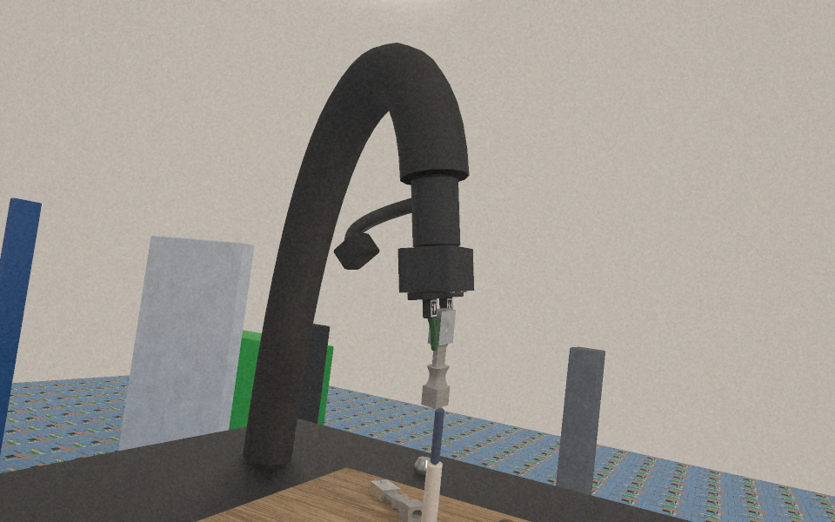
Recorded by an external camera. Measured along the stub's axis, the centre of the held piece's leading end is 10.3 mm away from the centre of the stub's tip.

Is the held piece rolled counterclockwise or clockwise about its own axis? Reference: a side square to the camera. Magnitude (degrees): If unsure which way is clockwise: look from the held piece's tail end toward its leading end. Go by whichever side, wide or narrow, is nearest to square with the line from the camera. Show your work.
Across its leading end, its midline runs from (427, 402) to (442, 407)
Square to the camera, that would run from (425, 403) to (444, 405)
So it's rolled about 34° clockwise
=> clockwise, 34°
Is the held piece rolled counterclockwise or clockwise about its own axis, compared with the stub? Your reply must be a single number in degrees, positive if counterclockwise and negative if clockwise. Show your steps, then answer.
Across its leading end, its midline runs from (427, 402) to (442, 407)
Matched to the stub, that would run from (425, 403) to (444, 406)
So it's rolled about 23° clockwise
=> -23
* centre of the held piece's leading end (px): (434, 404)
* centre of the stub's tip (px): (440, 408)
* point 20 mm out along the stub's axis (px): (442, 388)
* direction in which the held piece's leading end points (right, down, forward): [-0.09, 0.99, 0.06]
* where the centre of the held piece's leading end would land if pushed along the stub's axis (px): (433, 415)
